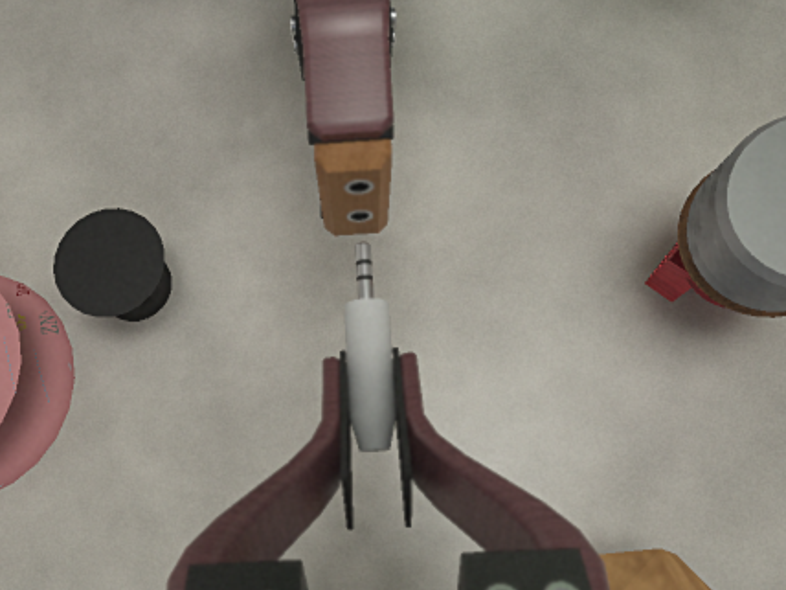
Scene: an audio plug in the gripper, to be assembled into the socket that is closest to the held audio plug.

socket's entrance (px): (359, 216)
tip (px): (362, 244)
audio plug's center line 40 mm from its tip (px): (373, 426)
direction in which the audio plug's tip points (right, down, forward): [-0.05, -0.98, 0.20]
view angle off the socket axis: 65°
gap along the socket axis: 6 mm
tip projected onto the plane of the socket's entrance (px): (361, 220)

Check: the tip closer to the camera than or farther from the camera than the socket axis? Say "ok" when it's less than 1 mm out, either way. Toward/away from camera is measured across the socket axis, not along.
farther

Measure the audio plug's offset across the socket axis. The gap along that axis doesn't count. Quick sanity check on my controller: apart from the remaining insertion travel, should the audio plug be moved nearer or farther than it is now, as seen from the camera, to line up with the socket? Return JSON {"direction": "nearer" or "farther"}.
{"direction": "nearer"}

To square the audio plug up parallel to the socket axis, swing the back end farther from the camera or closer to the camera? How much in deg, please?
0°
